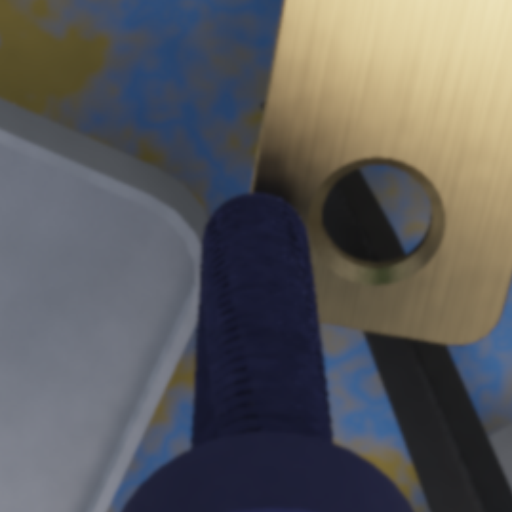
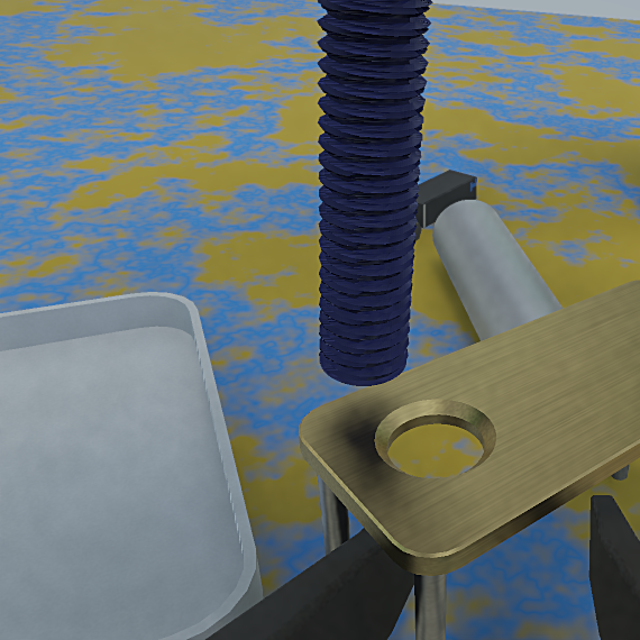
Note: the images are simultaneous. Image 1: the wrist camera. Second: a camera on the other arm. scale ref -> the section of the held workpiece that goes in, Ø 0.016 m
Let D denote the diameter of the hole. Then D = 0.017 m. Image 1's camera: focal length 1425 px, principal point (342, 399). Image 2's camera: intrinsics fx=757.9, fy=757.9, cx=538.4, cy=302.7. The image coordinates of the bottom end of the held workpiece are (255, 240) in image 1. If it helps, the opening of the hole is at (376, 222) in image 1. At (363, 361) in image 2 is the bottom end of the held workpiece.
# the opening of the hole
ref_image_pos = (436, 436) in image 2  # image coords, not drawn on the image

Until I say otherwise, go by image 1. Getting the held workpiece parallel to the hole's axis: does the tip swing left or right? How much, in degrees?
Right, 4°
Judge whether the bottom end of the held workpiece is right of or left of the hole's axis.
Left
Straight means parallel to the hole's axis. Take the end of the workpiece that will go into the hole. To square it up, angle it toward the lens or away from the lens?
Toward the lens
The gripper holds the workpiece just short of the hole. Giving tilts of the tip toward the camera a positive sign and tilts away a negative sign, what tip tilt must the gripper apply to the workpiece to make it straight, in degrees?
+2°
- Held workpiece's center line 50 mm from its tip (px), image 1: (261, 396)
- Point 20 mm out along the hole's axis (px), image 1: (379, 277)
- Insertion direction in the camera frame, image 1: [0.00, -0.49, 0.87]
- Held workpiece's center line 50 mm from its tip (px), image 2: (372, 88)
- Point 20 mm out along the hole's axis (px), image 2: (436, 339)
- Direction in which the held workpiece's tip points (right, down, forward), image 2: [-0.14, 0.85, 0.51]
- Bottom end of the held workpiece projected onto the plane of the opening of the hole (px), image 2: (365, 393)
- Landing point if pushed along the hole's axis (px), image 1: (257, 222)
